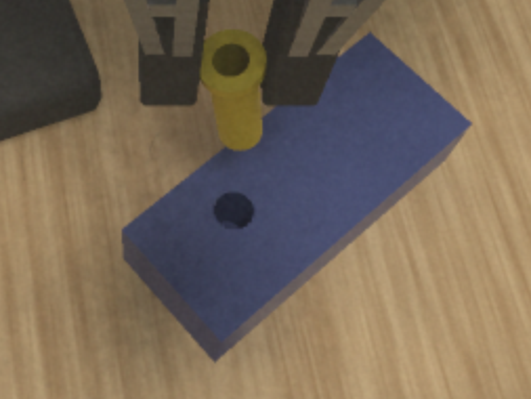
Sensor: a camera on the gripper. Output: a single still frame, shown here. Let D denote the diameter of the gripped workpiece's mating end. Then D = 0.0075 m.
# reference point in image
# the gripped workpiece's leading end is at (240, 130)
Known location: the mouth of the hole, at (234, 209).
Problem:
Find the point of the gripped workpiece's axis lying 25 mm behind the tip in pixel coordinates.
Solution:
(231, 62)

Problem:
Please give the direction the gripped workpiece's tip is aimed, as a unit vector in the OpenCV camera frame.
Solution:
[0.15, 0.36, 0.92]

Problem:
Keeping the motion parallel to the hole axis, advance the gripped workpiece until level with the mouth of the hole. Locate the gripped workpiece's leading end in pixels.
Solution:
(227, 191)

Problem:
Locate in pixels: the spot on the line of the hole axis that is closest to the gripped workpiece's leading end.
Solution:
(248, 151)

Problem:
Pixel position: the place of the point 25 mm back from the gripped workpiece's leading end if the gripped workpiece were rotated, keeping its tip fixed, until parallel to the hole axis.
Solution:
(257, 53)

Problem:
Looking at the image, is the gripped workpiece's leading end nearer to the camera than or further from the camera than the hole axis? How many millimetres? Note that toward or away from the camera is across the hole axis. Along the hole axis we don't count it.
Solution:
further, 3.5 mm

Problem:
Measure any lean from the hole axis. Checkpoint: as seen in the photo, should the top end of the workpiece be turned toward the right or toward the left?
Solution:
right

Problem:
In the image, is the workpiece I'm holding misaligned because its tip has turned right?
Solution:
Yes

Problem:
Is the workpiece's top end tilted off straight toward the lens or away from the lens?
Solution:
Toward the lens, 5 degrees.

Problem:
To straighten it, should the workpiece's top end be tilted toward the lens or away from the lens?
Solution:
Away from the lens, 5 degrees.

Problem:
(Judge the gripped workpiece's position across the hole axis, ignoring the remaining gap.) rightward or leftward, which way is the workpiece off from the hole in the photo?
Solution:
leftward

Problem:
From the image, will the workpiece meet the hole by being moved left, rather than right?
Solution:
No
